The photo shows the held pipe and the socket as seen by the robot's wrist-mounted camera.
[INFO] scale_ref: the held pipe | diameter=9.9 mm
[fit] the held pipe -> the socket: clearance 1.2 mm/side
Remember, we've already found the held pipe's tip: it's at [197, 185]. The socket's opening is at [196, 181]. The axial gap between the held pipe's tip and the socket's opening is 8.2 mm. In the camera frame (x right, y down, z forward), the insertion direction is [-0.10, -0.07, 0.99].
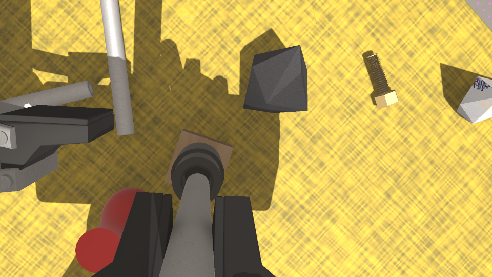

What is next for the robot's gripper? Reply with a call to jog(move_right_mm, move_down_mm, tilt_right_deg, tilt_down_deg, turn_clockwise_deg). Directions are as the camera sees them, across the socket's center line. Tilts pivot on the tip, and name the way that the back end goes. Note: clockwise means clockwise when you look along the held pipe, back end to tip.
jog(-0.4, 0.0, 0, 1, 0)
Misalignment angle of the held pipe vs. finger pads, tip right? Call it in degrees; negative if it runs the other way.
0
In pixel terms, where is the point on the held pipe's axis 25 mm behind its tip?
[195, 198]
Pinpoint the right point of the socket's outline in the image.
[211, 181]
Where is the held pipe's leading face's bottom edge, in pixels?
[197, 196]
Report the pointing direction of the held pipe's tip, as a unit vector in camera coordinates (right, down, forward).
[-0.11, -0.06, 0.99]
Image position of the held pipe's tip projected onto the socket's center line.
[196, 185]
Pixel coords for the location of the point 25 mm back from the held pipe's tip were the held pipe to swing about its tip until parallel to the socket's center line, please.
[195, 199]
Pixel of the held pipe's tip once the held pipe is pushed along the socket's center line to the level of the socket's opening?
[197, 181]
